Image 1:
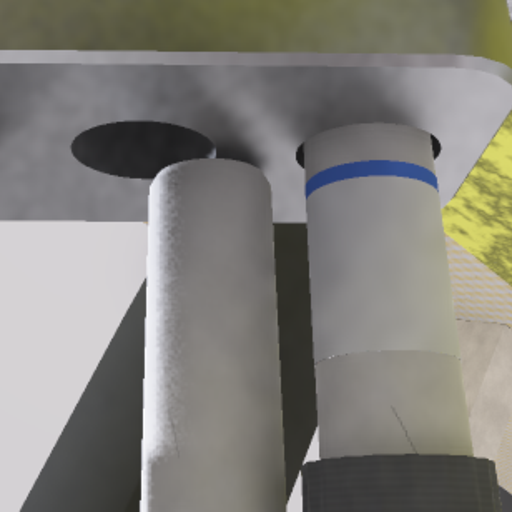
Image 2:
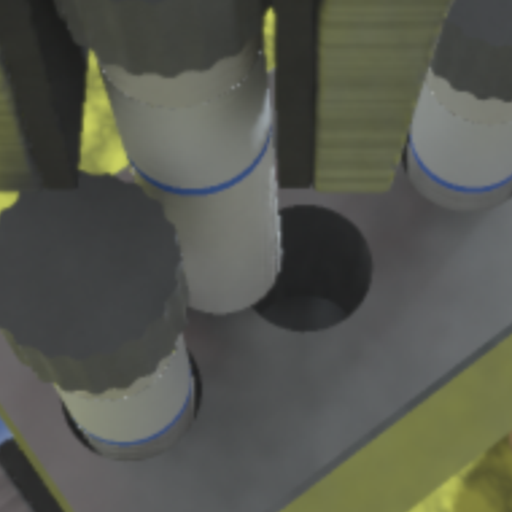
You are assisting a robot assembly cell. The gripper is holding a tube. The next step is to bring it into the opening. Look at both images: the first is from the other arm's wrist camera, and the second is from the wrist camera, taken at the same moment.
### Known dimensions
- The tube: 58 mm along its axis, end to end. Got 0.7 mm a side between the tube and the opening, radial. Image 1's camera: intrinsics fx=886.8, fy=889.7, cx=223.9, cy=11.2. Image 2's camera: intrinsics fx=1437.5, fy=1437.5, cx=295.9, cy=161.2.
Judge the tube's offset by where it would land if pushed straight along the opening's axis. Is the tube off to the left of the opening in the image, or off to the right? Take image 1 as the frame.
It's off to the right.
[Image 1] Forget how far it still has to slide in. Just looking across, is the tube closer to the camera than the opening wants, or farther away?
farther away
